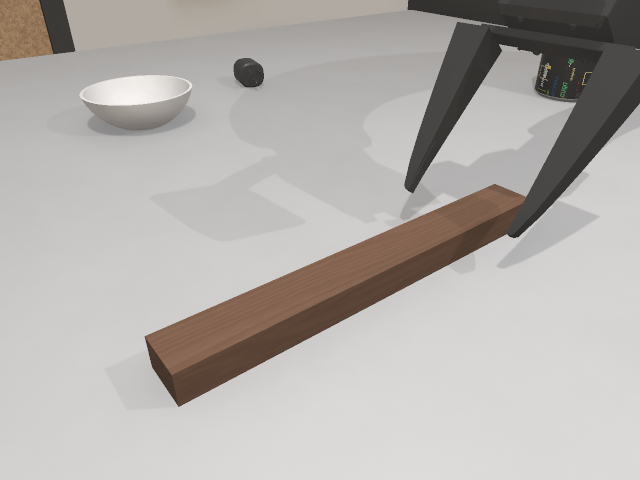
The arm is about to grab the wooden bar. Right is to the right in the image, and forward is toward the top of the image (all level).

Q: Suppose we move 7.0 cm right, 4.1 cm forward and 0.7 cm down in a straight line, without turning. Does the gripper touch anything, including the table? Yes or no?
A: No
